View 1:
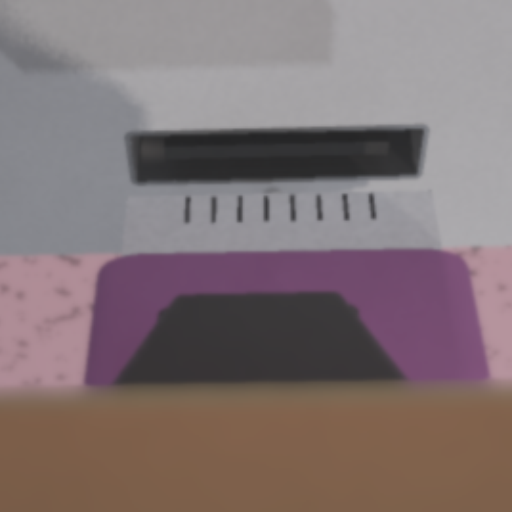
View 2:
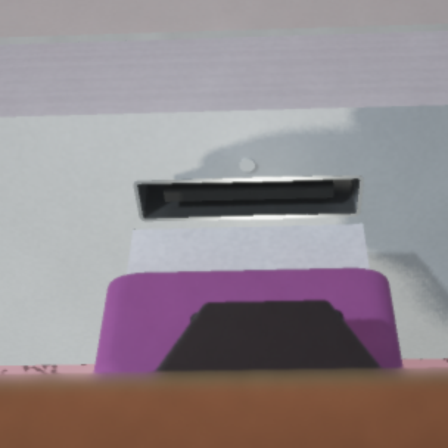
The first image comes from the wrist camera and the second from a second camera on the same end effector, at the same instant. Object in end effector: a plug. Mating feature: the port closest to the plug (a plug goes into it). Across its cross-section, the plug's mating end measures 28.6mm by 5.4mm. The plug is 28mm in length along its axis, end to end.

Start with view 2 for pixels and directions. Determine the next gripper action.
It's lined up and straight, so slide it straight in.
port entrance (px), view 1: (276, 155)
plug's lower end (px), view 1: (278, 212)
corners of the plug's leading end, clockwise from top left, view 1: (128, 194), (431, 188), (424, 229), (134, 235)
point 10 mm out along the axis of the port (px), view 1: (278, 224)
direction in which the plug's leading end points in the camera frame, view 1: [0.01, -0.77, 0.63]
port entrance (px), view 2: (248, 198)
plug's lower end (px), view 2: (248, 241)
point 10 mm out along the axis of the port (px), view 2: (248, 251)
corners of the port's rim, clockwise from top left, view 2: (136, 183), (360, 178), (356, 213), (143, 218)
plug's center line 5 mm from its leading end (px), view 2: (248, 269)
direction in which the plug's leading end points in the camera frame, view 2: [0.00, -0.77, 0.64]
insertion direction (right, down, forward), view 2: [0.01, -0.77, 0.63]
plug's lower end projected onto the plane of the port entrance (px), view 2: (248, 198)
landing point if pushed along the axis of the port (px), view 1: (276, 156)

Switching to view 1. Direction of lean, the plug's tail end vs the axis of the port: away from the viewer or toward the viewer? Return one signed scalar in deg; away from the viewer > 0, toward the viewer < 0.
0
